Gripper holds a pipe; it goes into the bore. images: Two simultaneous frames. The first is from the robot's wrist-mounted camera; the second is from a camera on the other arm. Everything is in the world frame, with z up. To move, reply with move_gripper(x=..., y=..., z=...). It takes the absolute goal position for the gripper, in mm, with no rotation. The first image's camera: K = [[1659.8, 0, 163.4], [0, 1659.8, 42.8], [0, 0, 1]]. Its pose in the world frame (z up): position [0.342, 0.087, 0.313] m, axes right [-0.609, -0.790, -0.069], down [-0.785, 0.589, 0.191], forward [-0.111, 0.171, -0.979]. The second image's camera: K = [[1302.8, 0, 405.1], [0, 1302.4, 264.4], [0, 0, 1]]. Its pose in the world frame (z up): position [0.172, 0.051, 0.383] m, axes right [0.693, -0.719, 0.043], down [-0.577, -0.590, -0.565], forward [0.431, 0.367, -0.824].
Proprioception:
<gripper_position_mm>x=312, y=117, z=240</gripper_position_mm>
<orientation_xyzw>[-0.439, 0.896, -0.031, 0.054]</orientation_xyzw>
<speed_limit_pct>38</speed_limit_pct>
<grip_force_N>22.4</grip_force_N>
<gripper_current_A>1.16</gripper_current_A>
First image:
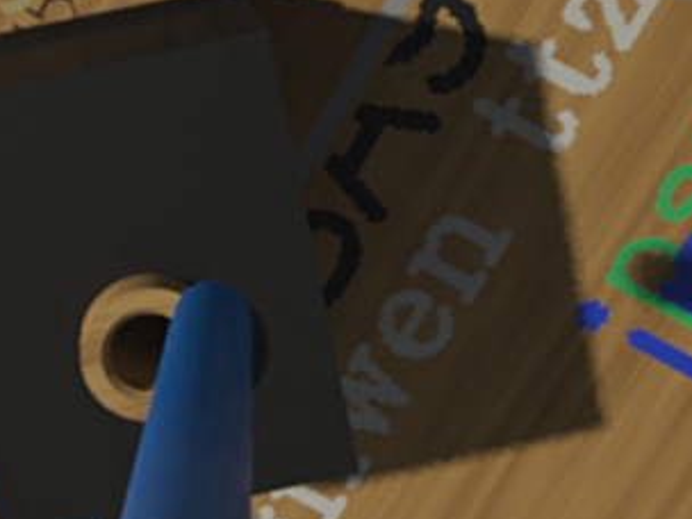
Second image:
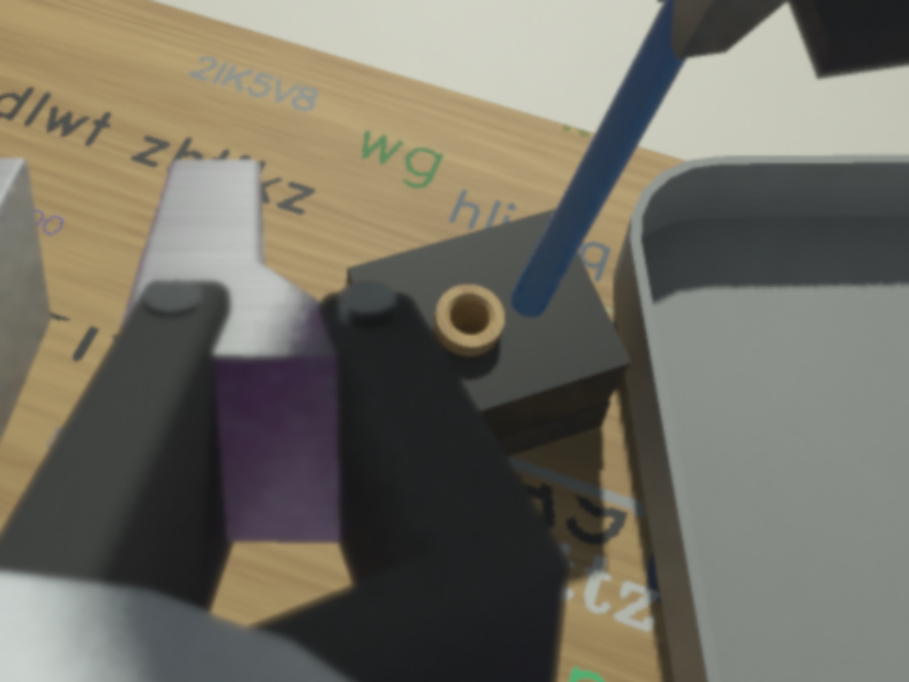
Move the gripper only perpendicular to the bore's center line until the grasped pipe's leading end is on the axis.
move_gripper(x=308, y=127, z=241)

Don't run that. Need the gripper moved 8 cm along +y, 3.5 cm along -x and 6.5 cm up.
move_gripper(x=277, y=197, z=305)
